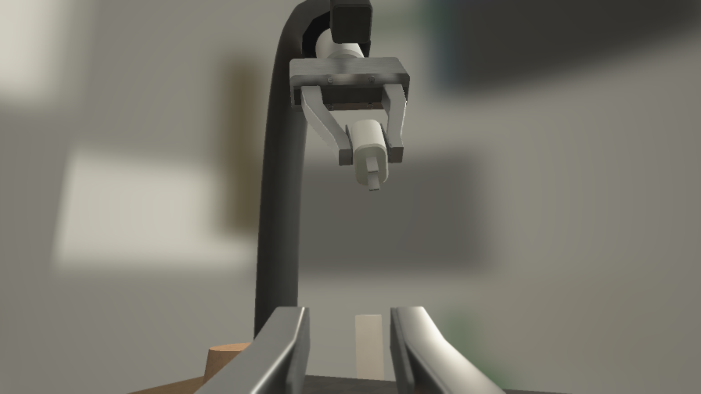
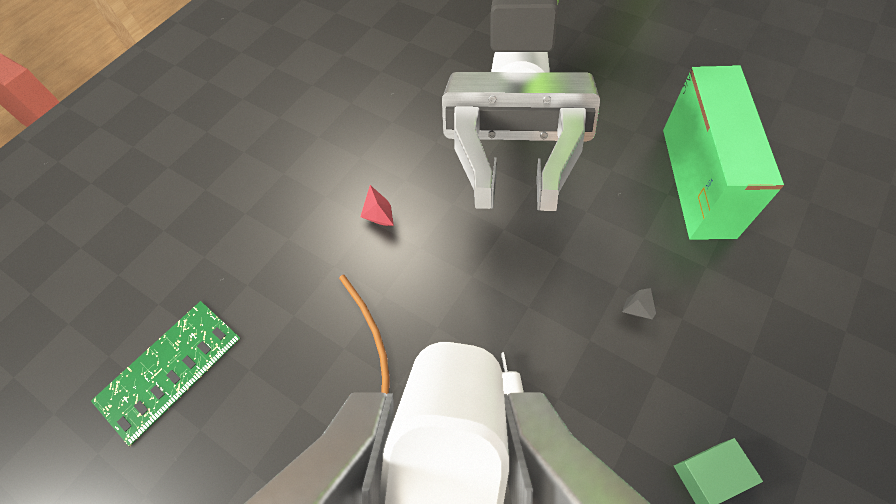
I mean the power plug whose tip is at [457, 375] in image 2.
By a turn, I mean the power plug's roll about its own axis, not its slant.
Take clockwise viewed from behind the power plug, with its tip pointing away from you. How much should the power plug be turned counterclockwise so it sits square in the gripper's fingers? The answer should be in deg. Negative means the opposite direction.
7
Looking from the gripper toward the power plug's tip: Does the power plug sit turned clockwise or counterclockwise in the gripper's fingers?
Clockwise
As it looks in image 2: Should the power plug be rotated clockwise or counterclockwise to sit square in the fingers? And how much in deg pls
Counterclockwise, 7 degrees
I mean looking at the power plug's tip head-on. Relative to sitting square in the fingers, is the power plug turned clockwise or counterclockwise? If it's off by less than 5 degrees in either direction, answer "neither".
Counterclockwise
